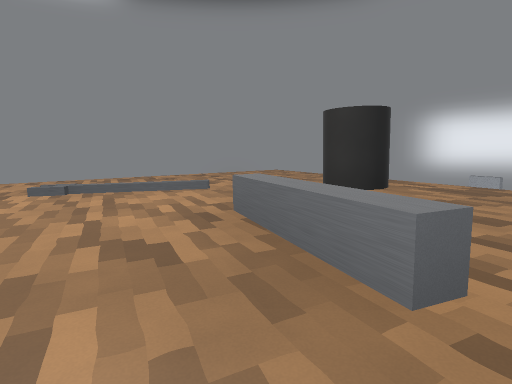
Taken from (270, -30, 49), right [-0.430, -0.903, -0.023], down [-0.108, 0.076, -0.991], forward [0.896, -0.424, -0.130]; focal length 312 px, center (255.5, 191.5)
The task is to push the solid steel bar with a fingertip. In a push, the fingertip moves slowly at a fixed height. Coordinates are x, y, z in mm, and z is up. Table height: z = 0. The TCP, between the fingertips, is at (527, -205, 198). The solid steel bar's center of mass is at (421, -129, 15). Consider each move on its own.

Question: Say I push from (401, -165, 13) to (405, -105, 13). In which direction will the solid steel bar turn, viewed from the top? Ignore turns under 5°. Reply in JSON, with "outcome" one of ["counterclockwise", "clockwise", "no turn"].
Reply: {"outcome": "clockwise"}

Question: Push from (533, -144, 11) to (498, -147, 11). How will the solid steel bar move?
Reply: It slides along with almost no turn.

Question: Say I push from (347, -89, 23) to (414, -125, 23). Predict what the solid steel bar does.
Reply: It slides, and turns counterclockwise by about 10° (seen from above).

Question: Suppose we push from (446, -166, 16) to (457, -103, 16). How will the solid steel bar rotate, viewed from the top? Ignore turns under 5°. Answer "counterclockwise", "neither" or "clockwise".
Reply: counterclockwise

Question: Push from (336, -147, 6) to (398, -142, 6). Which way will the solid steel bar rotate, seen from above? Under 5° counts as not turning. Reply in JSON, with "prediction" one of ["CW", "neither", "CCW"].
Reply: {"prediction": "neither"}

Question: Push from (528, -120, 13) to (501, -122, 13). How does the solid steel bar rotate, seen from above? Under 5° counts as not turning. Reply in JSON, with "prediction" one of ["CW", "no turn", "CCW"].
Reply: {"prediction": "no turn"}

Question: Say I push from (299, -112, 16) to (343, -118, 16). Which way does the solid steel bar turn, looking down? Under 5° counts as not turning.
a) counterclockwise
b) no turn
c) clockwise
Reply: b
